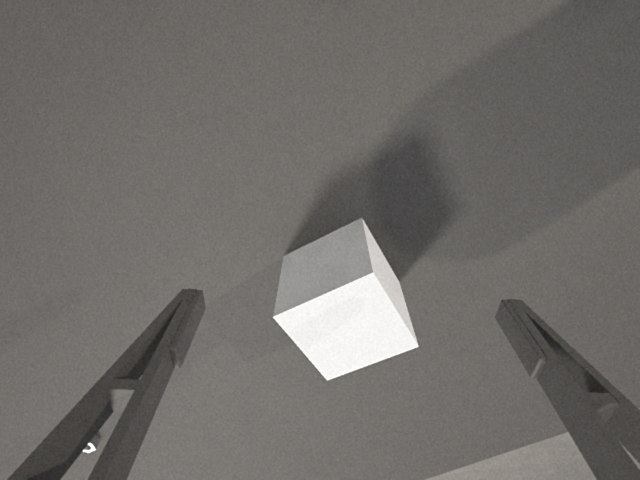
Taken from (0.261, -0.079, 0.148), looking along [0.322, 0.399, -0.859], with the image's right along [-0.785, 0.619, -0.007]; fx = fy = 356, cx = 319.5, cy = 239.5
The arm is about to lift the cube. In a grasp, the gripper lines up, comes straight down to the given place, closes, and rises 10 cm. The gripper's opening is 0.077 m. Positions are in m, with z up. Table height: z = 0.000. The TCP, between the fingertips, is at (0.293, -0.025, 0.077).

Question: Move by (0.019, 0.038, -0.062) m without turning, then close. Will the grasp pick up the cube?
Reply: Yes

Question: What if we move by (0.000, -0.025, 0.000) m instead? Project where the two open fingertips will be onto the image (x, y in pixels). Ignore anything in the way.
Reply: (123, 232) and (452, 243)

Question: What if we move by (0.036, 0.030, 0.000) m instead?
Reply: (198, 407) and (432, 413)

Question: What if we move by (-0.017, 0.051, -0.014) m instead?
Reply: (364, 338) and (590, 345)

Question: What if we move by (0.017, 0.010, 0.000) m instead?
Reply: (191, 347) and (458, 355)
